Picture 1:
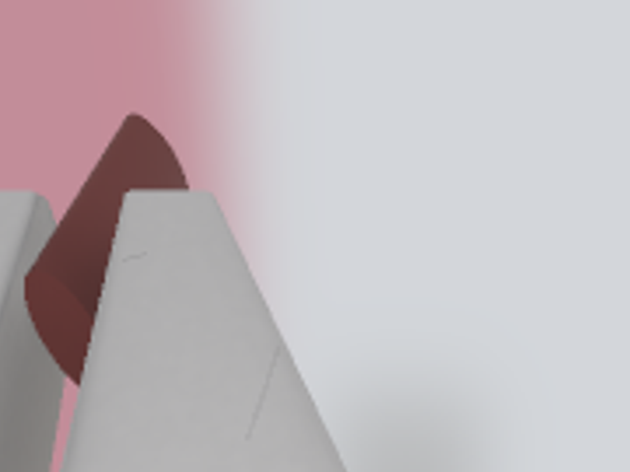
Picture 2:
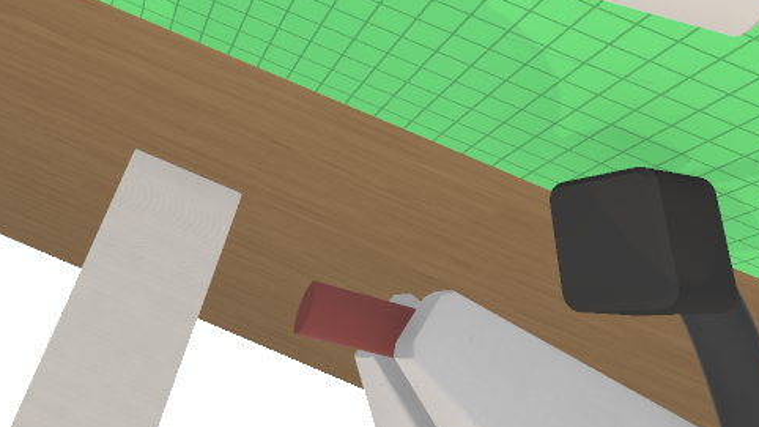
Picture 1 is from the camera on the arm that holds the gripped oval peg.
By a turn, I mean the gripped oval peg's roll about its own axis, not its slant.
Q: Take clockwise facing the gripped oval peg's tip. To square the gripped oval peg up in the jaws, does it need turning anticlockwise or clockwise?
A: anticlockwise

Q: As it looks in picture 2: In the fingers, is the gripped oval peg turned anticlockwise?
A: no

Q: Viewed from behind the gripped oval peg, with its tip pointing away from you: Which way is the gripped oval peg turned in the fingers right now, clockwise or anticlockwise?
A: anticlockwise

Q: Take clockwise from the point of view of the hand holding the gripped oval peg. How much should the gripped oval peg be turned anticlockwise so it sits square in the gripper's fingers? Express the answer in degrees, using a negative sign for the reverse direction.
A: -28
